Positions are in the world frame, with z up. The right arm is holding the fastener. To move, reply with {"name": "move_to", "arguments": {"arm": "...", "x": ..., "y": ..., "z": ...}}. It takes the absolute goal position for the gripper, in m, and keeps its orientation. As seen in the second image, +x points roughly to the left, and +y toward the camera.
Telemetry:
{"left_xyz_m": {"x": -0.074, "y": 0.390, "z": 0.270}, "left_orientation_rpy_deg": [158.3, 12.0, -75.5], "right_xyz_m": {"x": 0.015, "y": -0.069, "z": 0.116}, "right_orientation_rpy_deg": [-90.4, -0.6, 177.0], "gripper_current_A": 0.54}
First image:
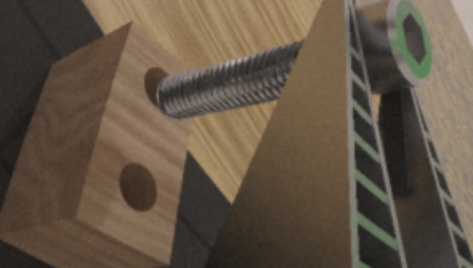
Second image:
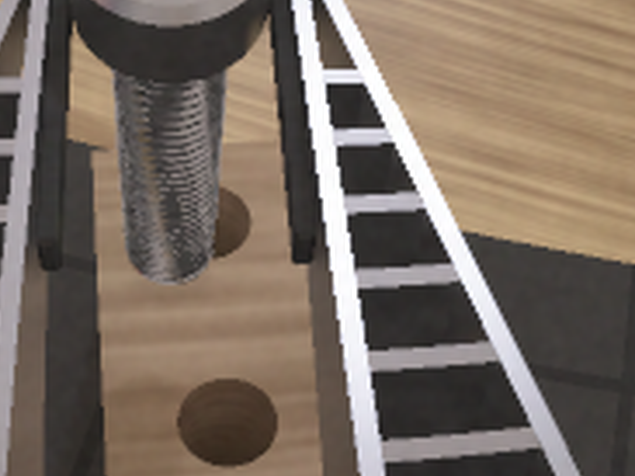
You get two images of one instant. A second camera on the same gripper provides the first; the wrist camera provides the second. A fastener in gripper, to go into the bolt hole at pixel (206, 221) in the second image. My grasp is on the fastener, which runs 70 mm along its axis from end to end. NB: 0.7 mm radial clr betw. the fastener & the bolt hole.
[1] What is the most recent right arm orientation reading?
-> [-90.4, -0.6, 177.0]
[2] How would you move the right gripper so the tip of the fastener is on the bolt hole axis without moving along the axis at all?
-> {"name": "move_to", "arguments": {"arm": "right", "x": 0.009, "y": -0.082, "z": 0.116}}
